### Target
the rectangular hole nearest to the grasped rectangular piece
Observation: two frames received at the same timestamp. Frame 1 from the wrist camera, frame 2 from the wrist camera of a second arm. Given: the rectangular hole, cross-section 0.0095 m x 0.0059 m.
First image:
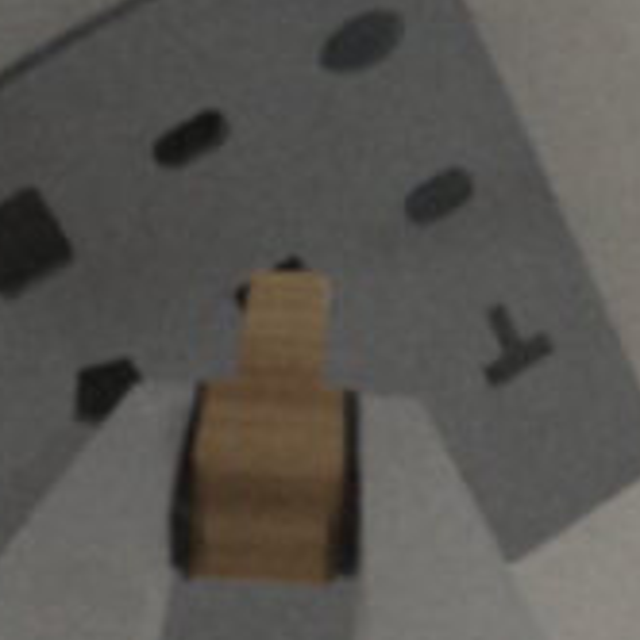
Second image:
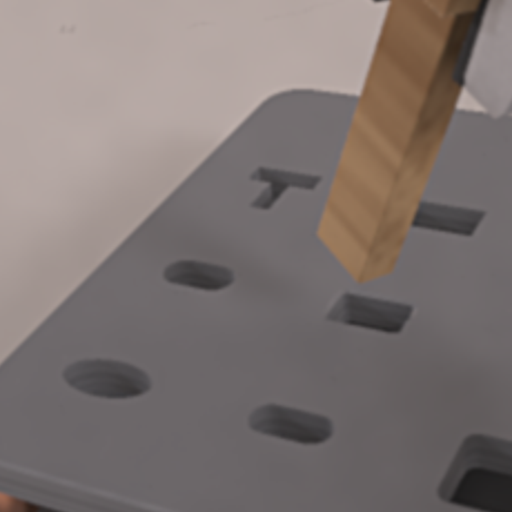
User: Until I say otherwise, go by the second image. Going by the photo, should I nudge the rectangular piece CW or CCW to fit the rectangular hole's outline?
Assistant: Nudge it 30.2° CCW.

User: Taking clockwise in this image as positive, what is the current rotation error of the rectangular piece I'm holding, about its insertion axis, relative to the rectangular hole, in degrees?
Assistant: +30.2°

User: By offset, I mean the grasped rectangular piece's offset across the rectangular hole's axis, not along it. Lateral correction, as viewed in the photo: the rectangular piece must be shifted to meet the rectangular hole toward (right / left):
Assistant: Right

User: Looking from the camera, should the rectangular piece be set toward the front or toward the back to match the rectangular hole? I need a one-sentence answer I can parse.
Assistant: It should be set toward the back.

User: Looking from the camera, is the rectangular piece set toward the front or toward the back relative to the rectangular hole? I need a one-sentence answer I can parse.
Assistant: It is set toward the front.

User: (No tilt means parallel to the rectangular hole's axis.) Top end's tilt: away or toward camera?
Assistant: toward

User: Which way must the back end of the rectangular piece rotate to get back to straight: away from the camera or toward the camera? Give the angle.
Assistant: Away from the camera, 10.4°

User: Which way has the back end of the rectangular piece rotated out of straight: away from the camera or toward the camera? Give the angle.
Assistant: Toward the camera, 10.4°

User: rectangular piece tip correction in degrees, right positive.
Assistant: 17.4

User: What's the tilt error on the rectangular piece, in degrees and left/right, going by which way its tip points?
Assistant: 17.4° left
